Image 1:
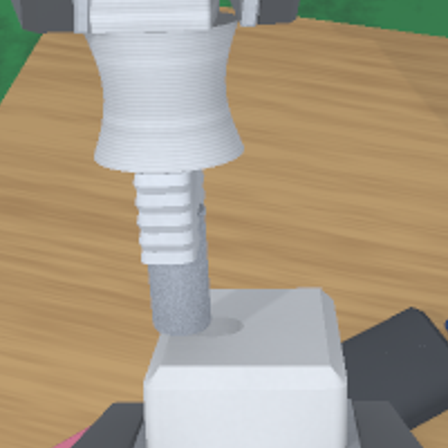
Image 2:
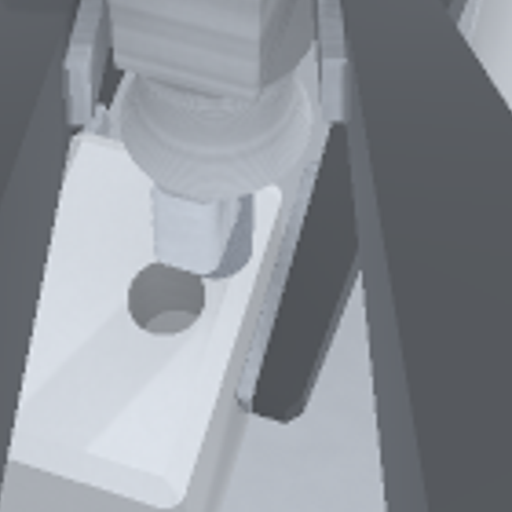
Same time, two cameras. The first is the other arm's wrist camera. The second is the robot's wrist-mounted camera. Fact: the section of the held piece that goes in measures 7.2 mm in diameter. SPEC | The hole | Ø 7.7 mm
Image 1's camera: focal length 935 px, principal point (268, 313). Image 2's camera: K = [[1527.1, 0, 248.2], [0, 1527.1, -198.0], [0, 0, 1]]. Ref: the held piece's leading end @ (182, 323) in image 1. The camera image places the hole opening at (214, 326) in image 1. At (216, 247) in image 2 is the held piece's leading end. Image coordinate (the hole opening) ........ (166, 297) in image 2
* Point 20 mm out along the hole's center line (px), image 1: (209, 173)
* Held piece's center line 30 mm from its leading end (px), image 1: (164, 78)
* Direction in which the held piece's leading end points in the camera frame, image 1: [0.03, 0.91, 0.42]
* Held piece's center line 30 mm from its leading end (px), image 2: (215, 58)
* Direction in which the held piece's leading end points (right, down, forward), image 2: [-0.01, 0.74, 0.68]
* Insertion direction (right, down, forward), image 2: [0.03, 0.67, 0.74]
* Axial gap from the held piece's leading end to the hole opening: 2.3 mm
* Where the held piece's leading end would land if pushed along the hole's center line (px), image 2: (217, 258)
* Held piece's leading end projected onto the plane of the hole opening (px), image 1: (183, 340)
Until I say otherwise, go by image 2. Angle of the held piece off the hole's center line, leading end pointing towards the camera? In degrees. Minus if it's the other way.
5
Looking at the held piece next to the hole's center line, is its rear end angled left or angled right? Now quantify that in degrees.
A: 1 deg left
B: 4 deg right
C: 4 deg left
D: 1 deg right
B
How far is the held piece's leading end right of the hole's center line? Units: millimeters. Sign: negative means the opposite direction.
5.5
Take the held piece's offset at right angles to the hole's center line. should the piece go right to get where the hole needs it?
no
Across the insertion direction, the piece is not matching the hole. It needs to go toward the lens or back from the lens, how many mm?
Toward the lens, 3.1 mm.
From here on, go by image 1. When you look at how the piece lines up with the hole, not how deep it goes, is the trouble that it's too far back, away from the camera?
No
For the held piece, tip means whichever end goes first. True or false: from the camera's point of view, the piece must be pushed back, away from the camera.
True
